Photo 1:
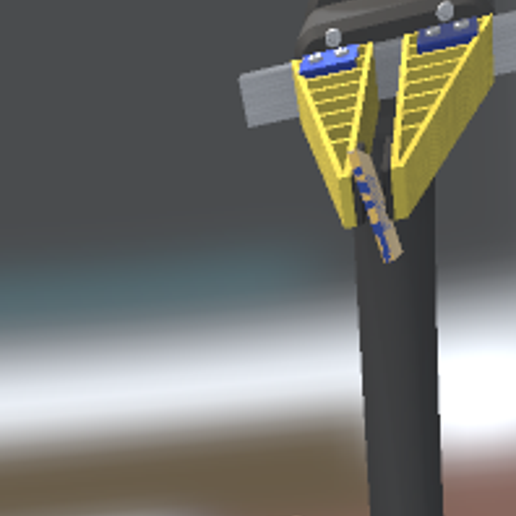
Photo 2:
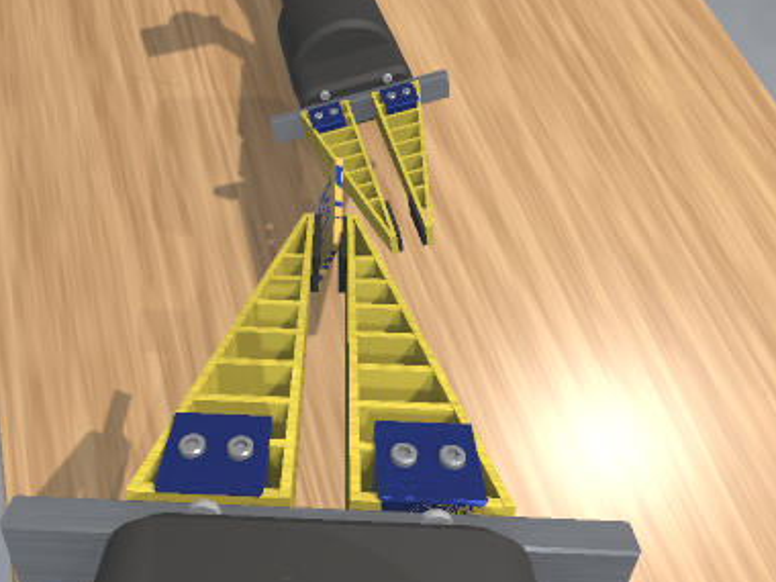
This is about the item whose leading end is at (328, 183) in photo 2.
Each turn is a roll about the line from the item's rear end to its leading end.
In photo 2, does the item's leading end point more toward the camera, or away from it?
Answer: Away

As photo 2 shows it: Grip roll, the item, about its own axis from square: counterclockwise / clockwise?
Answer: Clockwise

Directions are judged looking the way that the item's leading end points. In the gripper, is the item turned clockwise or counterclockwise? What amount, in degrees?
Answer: Clockwise, 15 degrees
